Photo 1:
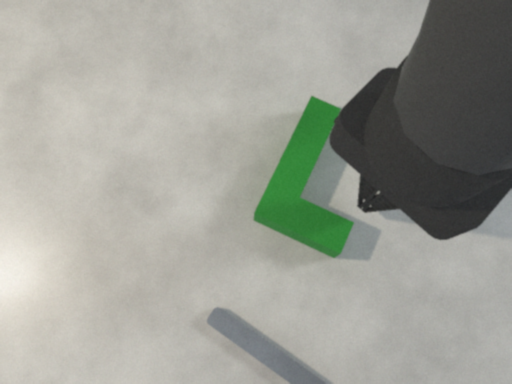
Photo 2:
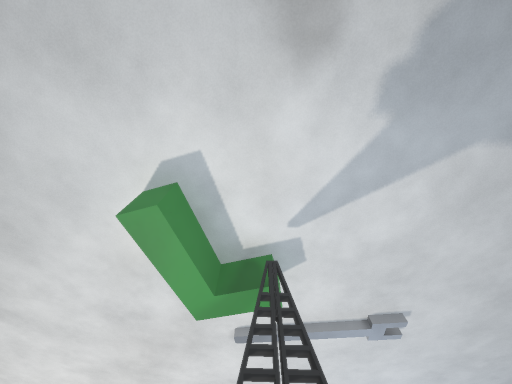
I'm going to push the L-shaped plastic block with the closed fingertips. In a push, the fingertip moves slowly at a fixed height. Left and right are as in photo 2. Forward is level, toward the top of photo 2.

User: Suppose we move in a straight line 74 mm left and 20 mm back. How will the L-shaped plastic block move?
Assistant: It slides along with almost no turn.

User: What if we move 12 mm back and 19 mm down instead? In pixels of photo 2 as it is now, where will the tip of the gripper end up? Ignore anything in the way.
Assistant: (269, 255)

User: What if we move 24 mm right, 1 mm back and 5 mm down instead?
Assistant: (301, 258)

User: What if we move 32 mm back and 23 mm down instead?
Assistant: (268, 267)

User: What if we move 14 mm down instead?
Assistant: (270, 248)

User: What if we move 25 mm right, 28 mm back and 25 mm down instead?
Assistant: (295, 262)
